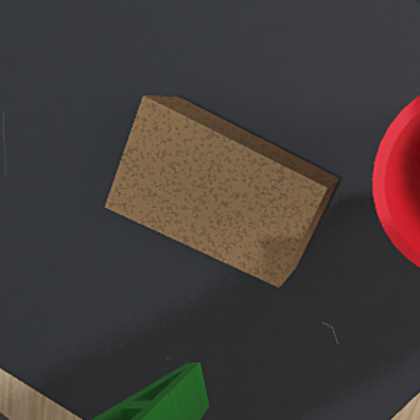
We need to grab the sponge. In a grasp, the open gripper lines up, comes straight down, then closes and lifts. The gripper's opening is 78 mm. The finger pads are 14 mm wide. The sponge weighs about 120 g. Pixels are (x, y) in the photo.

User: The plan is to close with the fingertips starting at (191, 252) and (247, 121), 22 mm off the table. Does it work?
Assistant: Yes
